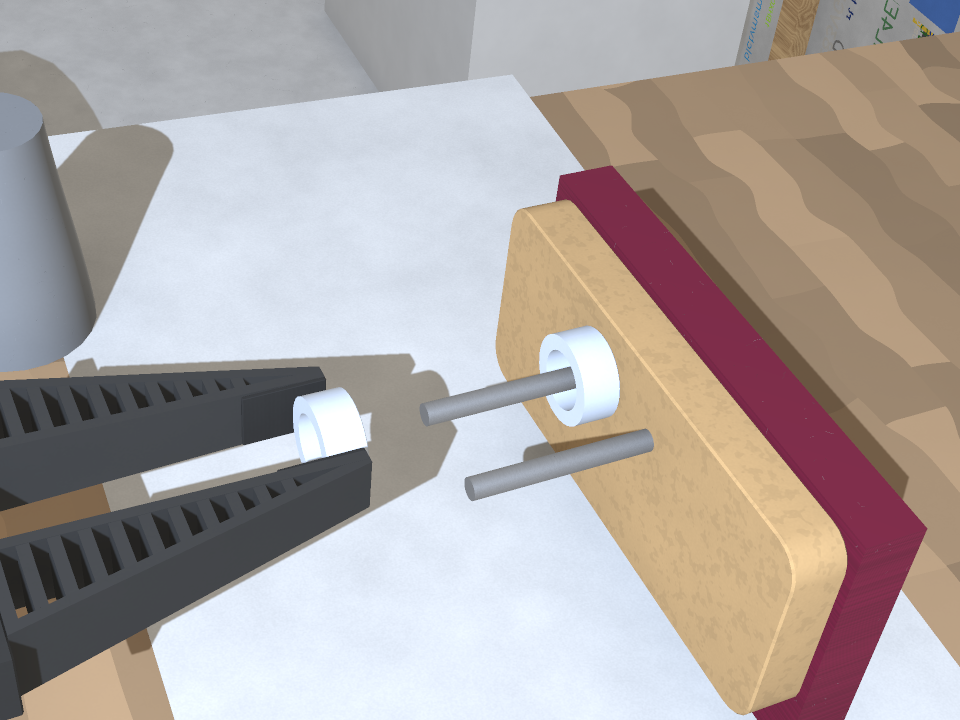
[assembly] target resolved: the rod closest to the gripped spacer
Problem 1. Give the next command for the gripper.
It's lined up and straight, so slide it straight on.
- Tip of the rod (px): [424, 414]
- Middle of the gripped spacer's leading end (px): [350, 435]
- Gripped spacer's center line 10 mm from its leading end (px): [317, 444]
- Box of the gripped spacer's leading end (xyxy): [332, 386, 369, 484]
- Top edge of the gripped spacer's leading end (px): [338, 387]
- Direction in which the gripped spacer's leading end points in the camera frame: [0.90, -0.21, 0.38]
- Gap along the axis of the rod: 22.8 mm
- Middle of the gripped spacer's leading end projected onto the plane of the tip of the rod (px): [425, 417]
